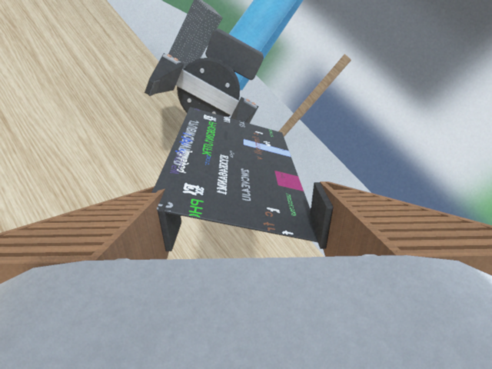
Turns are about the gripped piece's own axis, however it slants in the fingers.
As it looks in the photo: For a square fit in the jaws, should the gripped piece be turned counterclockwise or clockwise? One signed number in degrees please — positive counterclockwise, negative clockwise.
+17

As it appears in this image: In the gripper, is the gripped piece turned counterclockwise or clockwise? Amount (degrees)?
Clockwise, 17°

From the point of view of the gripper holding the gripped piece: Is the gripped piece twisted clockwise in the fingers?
Yes
